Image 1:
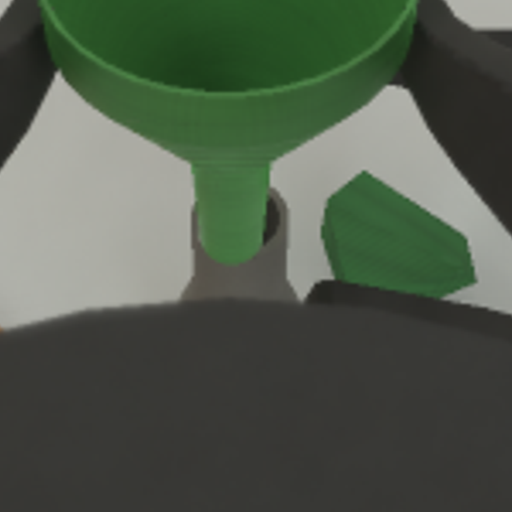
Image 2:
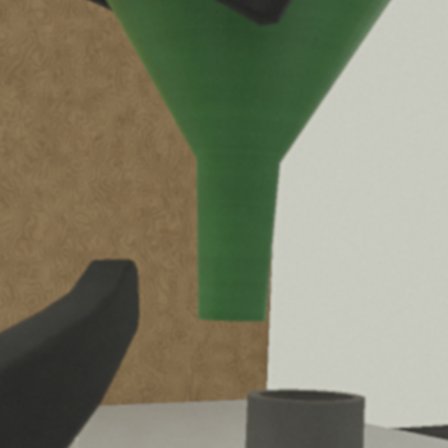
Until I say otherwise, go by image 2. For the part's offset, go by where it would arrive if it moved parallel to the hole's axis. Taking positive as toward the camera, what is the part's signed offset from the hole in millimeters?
-2 mm
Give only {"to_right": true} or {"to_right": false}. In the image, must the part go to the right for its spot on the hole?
{"to_right": true}
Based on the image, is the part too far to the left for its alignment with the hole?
Yes
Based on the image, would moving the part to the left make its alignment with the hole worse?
Yes
